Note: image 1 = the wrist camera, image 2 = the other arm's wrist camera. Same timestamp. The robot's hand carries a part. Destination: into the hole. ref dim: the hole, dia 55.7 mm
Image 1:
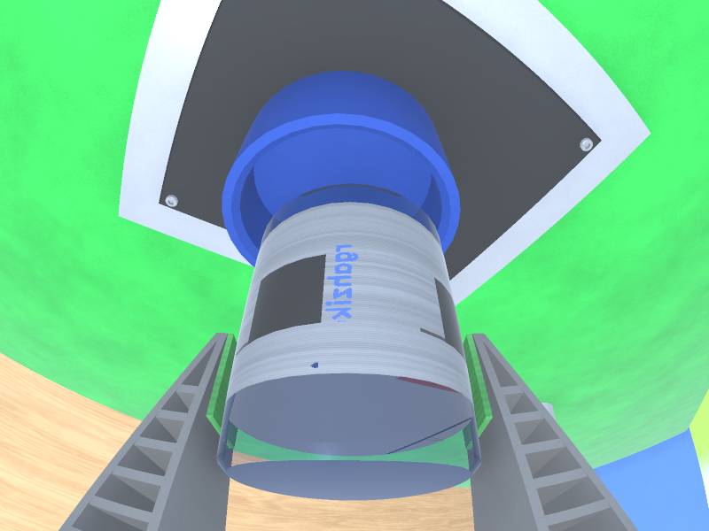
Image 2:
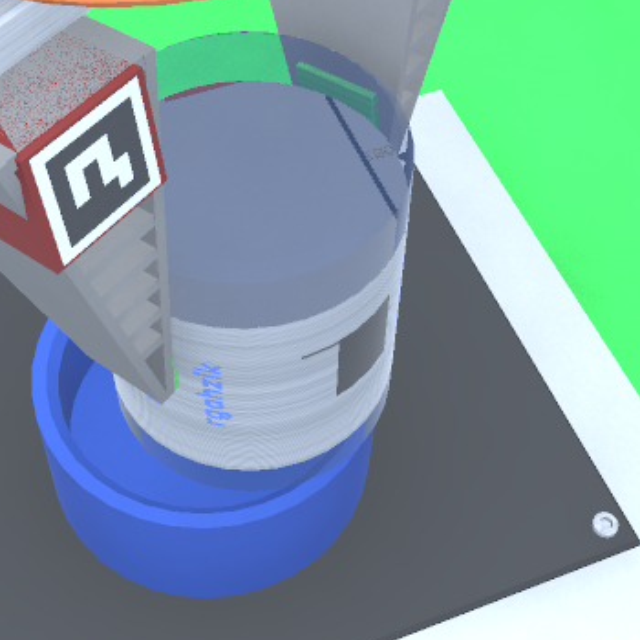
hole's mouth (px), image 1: (340, 224)
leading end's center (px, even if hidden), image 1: (351, 253)
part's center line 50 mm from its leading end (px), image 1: (349, 429)
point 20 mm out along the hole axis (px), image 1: (337, 282)
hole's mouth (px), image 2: (207, 365)
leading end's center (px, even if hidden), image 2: (253, 373)
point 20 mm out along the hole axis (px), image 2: (204, 303)
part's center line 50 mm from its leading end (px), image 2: (245, 192)
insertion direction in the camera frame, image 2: [-0.03, 0.63, 0.78]
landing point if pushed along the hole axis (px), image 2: (253, 380)
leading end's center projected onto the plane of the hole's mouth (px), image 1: (351, 247)
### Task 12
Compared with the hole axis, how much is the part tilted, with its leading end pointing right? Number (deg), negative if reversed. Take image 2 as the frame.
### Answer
+1
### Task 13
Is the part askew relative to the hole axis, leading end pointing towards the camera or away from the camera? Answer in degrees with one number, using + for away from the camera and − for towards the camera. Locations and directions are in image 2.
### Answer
-1
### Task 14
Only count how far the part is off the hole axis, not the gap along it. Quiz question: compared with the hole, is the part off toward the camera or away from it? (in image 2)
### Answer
Toward it
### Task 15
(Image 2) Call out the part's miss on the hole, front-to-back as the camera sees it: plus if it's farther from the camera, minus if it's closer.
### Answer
-4 mm
